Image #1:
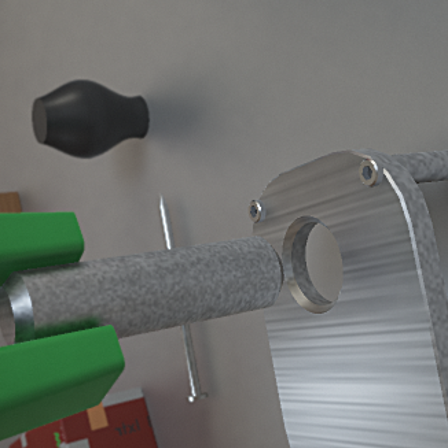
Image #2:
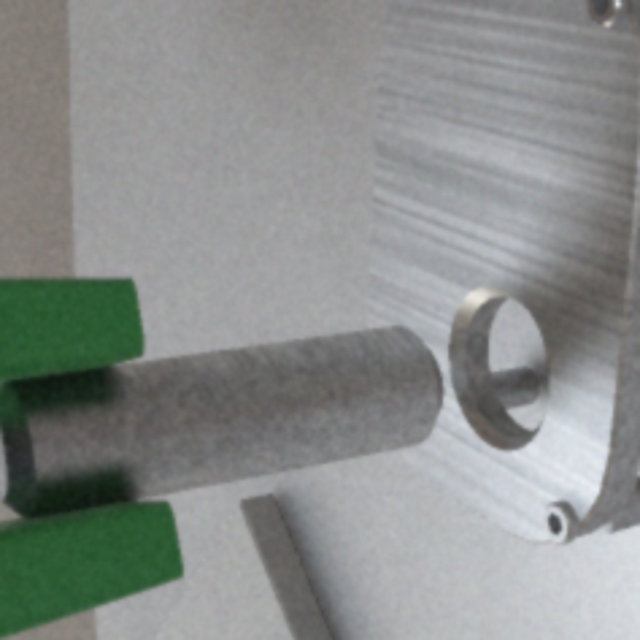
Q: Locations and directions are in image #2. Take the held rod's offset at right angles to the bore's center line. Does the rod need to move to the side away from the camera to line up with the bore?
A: No
